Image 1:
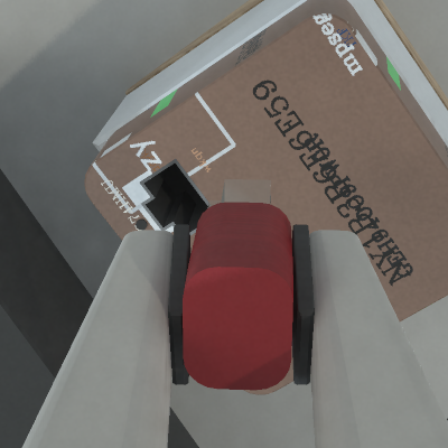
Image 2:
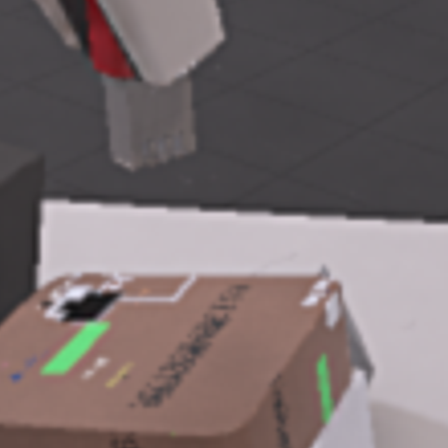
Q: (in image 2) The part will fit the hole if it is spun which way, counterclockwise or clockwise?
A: counterclockwise
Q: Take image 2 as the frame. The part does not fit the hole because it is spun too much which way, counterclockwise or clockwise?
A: clockwise
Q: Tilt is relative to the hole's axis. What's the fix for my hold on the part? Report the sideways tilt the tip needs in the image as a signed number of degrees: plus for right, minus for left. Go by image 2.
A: 5°
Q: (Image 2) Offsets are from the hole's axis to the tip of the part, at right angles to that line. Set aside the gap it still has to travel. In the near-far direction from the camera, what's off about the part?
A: It's too near the camera.
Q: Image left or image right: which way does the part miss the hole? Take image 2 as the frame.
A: Image right
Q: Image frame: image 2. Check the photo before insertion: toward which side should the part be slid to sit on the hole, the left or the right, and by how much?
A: The left, 14.4 mm
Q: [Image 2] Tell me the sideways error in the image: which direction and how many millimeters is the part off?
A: Right, 14.4 mm
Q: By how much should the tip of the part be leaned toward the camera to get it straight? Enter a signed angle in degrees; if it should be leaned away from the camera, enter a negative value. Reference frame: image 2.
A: 2°
